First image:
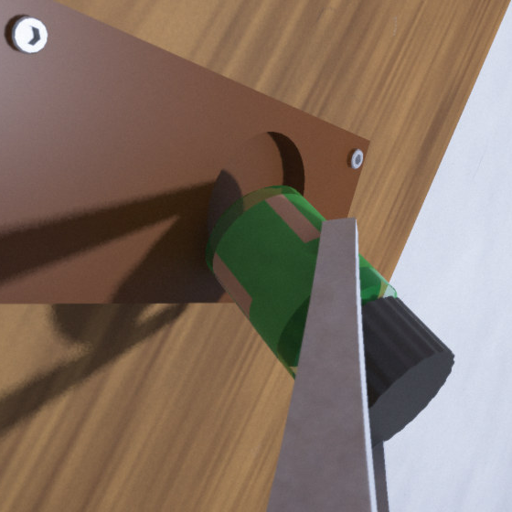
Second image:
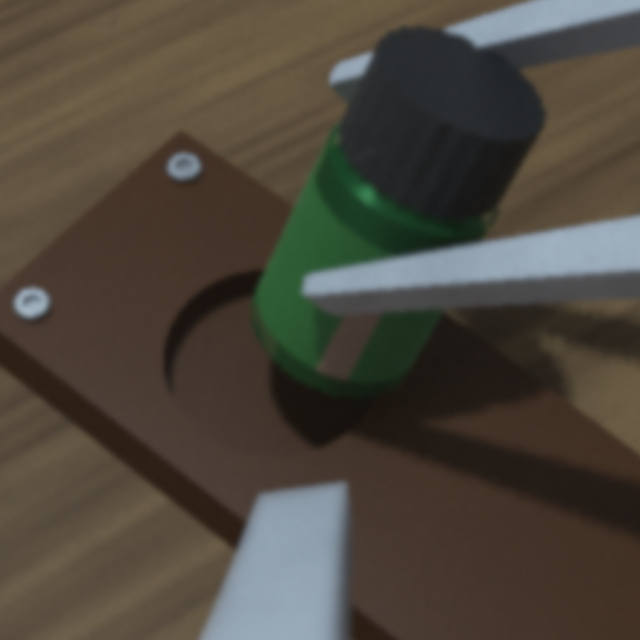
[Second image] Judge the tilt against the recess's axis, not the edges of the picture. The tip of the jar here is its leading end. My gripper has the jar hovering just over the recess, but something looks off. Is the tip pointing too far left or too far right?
Too far left.
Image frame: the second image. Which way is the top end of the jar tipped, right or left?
It's tipped right.
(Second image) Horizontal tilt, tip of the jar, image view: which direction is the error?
Left
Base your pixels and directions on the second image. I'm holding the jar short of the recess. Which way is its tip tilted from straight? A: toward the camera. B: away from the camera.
A
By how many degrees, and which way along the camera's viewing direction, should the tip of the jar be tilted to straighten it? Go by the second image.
16.4° away from the camera
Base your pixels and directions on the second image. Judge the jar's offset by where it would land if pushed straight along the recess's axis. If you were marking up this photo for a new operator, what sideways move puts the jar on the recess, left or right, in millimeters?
Left, 6.6 mm
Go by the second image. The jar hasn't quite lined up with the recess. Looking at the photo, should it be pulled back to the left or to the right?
It should be pulled back to the left.
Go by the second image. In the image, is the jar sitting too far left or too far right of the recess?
Right
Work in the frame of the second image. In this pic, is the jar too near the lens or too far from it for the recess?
Too far
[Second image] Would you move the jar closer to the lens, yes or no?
Yes
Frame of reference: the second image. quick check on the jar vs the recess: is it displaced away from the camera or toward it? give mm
away from the camera, 1.2 mm
